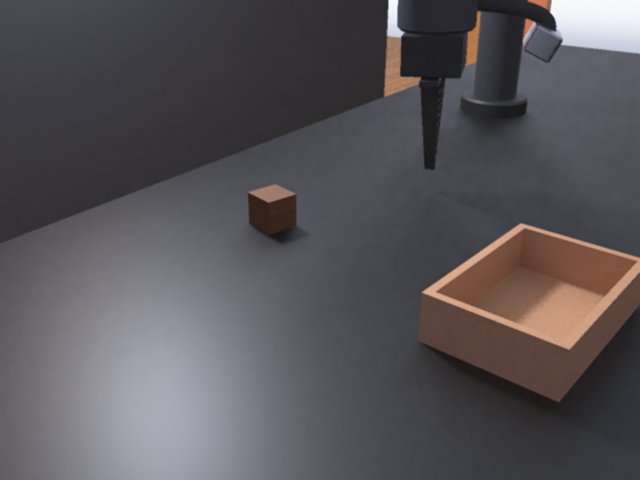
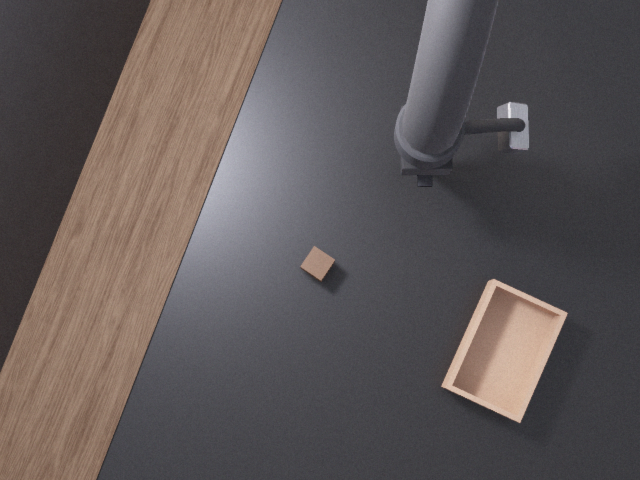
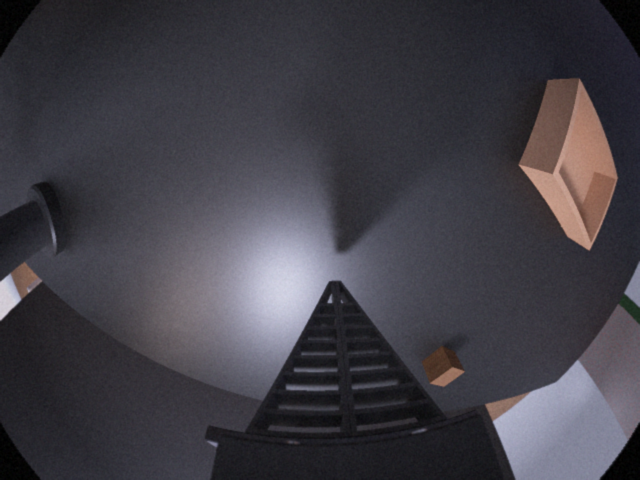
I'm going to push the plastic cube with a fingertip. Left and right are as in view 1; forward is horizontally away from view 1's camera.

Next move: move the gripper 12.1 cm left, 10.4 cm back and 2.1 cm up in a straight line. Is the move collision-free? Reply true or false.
true
